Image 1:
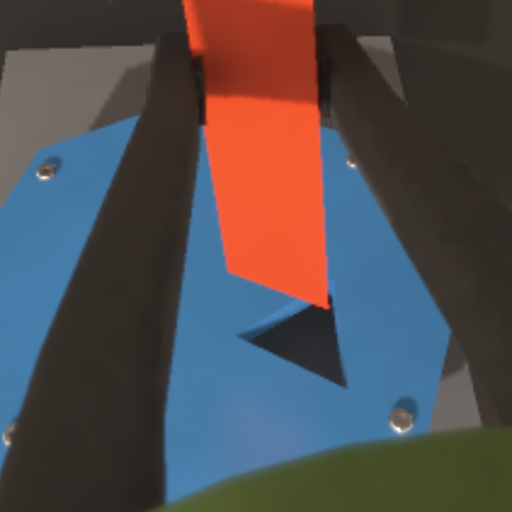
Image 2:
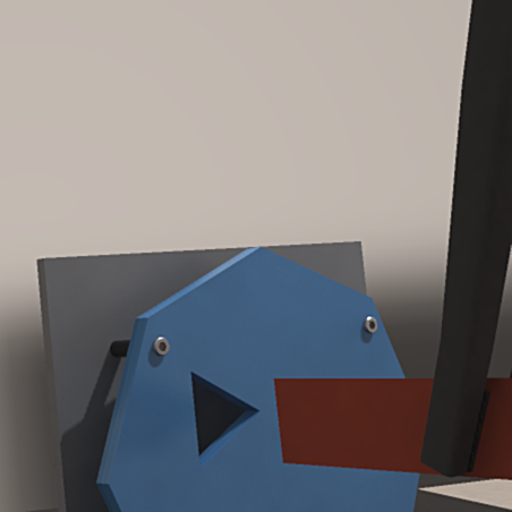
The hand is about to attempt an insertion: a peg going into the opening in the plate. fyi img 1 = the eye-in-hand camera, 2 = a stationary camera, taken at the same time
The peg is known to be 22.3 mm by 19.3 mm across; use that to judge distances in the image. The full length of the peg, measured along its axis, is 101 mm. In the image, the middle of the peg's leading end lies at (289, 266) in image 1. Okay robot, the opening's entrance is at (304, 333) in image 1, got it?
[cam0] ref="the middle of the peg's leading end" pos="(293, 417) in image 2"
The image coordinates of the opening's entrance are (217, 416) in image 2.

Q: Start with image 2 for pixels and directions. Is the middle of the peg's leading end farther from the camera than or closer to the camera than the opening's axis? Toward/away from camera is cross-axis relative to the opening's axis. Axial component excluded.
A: Farther
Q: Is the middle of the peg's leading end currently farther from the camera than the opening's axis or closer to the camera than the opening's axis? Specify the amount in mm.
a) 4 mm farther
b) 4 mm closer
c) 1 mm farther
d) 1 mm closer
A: a
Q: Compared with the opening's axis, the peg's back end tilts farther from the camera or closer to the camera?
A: Farther
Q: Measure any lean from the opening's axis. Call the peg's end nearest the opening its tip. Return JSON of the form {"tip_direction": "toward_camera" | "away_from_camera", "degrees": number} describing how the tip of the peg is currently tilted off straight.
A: {"tip_direction": "toward_camera", "degrees": 4.6}
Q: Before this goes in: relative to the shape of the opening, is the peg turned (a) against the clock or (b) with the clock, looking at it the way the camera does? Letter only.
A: a
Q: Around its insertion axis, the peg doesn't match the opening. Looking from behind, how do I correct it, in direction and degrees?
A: Clockwise by 1.6°
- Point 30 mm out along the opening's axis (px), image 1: (310, 257)
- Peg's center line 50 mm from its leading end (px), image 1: (274, 103)
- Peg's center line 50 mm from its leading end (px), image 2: (454, 422)
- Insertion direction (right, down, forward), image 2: [-0.51, 0.11, 0.86]
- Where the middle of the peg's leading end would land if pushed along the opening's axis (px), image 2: (228, 415)
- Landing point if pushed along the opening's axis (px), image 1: (286, 333)
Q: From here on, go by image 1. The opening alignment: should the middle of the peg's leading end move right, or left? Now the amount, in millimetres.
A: Right, 4 mm
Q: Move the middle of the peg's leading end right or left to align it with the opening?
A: Right
